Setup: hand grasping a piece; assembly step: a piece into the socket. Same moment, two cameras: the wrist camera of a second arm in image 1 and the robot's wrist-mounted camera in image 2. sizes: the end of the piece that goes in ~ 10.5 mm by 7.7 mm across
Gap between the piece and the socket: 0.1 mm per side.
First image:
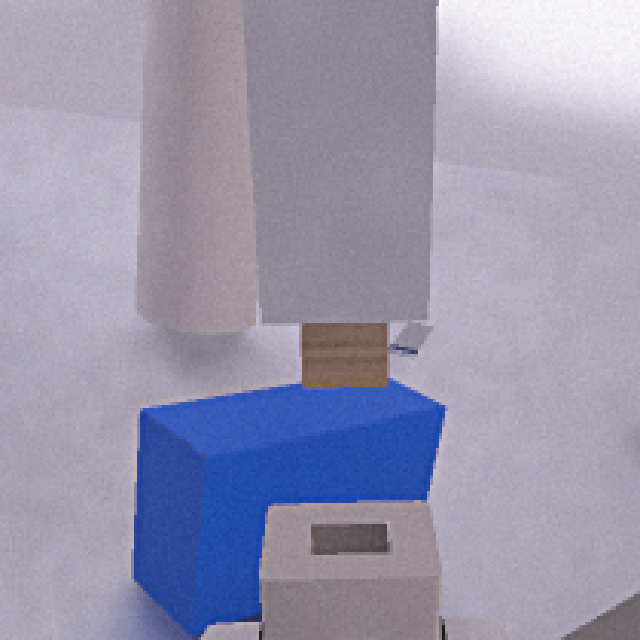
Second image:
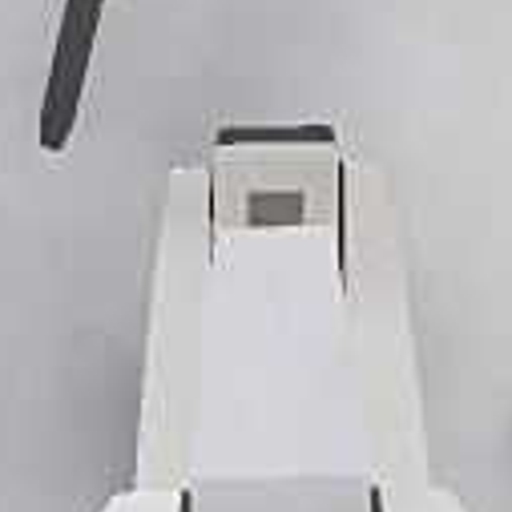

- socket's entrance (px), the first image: [349, 537]
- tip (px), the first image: [344, 376]
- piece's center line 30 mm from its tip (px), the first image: [341, 122]
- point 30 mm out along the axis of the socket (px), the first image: [343, 326]
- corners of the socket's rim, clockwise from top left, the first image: [310, 524], [387, 522], [390, 551], [309, 553]
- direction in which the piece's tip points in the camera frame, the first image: [0.02, 0.88, 0.47]
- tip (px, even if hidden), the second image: [275, 256]
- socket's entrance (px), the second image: [276, 212]
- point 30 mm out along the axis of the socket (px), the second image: [275, 269]
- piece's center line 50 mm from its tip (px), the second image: [278, 394]
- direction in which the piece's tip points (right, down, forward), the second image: [0.00, -0.40, 0.92]
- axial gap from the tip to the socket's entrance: 23 mm
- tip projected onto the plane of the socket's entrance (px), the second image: [276, 212]
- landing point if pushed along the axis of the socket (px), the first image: [349, 537]
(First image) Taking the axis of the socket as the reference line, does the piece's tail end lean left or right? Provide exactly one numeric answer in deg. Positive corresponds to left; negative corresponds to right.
-1
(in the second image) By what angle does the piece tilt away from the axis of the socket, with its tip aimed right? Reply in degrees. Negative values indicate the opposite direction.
-1
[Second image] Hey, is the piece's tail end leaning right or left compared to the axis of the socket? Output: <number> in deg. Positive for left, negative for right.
-1
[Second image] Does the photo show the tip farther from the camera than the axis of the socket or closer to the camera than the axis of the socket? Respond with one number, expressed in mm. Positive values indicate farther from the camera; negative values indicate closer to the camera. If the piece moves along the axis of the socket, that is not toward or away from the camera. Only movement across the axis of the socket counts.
0
